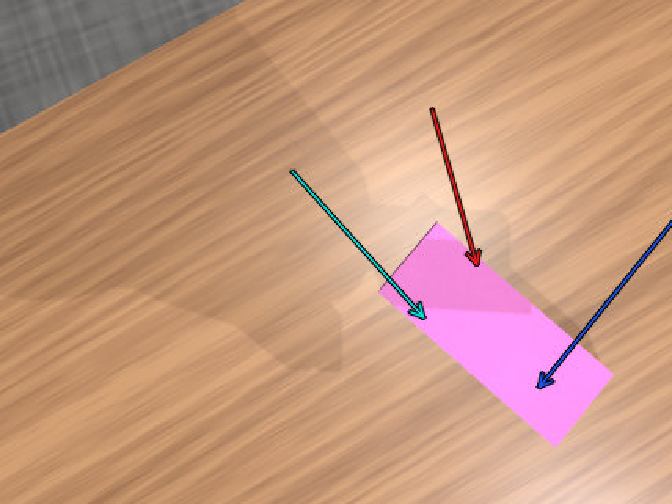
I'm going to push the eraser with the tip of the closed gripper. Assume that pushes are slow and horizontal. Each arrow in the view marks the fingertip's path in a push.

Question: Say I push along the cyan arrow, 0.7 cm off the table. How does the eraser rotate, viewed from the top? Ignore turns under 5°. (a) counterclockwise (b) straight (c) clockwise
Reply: a
